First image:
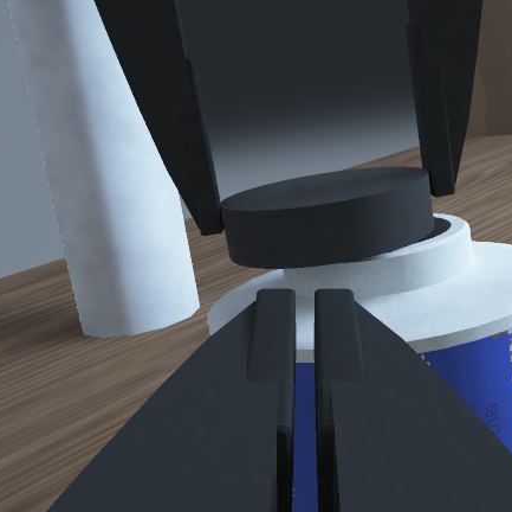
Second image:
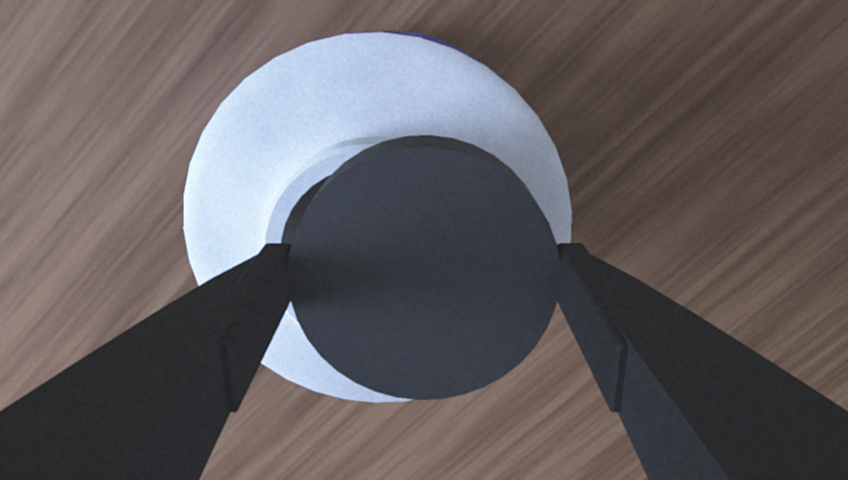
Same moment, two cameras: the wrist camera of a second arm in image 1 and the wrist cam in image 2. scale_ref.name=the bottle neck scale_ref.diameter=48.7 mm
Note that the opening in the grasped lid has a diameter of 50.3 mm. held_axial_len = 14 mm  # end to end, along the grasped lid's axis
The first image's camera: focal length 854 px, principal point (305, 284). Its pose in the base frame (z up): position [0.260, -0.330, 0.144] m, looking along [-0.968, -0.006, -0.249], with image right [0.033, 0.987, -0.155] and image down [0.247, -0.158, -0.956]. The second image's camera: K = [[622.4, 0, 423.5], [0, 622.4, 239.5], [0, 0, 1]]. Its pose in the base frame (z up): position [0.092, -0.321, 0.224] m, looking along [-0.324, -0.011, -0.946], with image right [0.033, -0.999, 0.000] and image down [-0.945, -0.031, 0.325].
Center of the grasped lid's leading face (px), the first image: (331, 240)
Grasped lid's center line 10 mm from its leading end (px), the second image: (424, 274)
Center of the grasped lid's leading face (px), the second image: (424, 257)
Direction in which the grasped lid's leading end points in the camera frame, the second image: [0.00, -0.32, 0.95]
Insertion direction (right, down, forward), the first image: [0.15, 0.96, 0.25]
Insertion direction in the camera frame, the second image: [0.00, -0.32, 0.95]
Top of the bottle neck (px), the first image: (373, 234)
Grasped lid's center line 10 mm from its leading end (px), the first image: (325, 202)
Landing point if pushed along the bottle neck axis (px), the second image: (424, 257)
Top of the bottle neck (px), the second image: (373, 257)
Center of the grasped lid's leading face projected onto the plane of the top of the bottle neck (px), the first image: (331, 241)
